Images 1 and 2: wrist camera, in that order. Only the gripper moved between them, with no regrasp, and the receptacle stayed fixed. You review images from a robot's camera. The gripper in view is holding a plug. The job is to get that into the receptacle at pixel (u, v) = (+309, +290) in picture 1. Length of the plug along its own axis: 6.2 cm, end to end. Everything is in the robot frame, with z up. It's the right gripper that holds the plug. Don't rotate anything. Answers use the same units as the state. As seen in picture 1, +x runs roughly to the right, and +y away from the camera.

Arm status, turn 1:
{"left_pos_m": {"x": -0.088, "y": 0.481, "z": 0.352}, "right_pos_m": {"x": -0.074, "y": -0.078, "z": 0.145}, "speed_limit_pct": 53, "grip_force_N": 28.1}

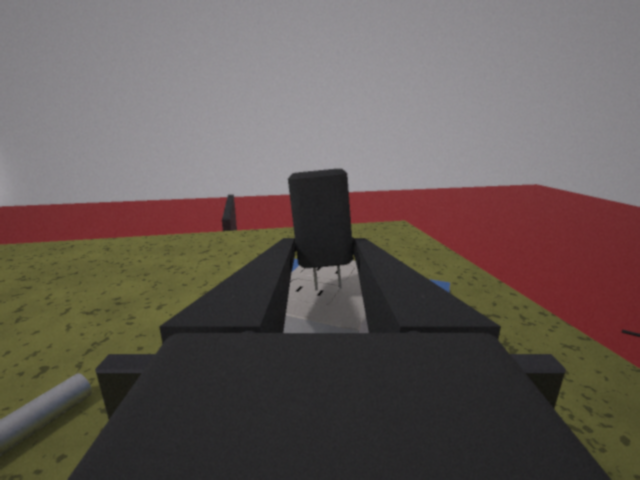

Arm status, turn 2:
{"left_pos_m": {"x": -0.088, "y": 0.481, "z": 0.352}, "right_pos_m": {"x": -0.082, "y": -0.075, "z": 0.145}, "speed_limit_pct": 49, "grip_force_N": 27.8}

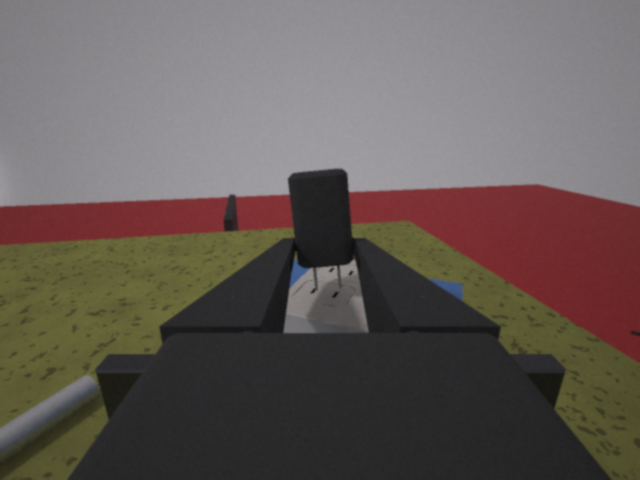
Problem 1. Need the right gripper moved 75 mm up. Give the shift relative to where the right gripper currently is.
{"x": 0.000, "y": 0.000, "z": 0.075}

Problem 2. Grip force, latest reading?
27.8 N

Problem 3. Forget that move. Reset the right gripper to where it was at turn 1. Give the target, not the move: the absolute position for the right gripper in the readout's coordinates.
{"x": -0.074, "y": -0.078, "z": 0.145}
